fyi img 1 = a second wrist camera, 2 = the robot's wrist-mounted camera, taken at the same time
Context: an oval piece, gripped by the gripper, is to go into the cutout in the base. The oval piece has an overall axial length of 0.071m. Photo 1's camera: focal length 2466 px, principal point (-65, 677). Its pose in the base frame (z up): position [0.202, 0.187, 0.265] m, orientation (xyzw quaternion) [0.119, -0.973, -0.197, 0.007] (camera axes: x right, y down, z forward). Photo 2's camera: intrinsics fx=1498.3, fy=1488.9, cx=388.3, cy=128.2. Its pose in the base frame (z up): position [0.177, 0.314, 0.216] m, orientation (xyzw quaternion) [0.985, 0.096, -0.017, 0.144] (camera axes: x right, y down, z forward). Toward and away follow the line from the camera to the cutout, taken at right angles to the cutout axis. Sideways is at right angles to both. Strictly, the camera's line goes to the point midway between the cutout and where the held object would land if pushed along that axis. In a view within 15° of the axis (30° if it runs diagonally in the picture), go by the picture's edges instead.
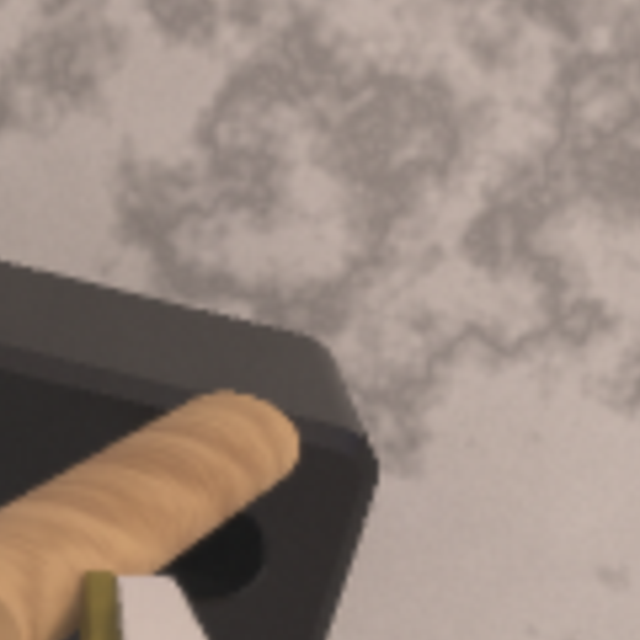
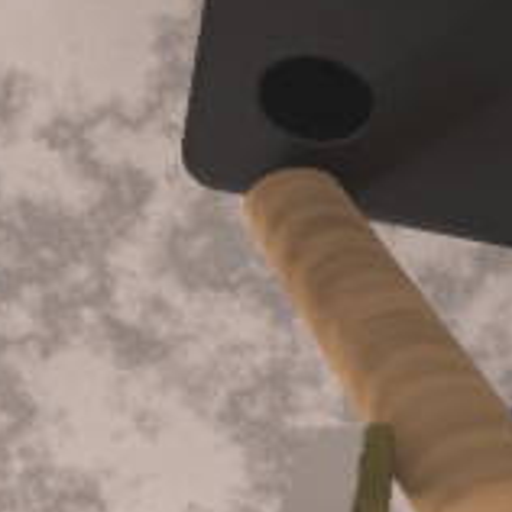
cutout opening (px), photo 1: (192, 548)
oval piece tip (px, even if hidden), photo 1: (234, 440)
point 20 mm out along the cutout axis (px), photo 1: (206, 623)
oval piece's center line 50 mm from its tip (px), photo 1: (48, 560)
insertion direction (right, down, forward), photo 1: [0.03, -0.39, 0.92]
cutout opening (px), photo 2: (314, 101)
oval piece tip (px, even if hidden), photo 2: (292, 201)
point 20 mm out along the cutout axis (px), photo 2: (295, 147)
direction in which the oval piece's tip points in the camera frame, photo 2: [-0.31, -0.34, 0.89]
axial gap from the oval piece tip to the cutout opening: 3 mm
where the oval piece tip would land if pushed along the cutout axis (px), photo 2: (295, 192)
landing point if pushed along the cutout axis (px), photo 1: (231, 430)
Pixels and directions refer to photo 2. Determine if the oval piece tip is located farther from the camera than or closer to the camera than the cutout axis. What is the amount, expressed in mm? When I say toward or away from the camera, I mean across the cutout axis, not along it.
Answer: farther, 12 mm
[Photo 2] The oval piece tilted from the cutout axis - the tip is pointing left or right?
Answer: left
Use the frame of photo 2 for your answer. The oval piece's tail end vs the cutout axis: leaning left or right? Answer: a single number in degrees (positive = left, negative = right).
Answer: -22
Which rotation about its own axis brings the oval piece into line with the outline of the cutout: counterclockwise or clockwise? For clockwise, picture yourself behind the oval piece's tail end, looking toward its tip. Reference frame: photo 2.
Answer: clockwise
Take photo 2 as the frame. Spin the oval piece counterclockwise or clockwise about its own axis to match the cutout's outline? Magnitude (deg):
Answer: clockwise, 11°
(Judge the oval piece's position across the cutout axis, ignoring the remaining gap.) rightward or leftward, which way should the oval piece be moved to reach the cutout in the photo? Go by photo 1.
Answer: leftward
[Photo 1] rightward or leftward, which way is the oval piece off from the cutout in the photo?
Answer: rightward
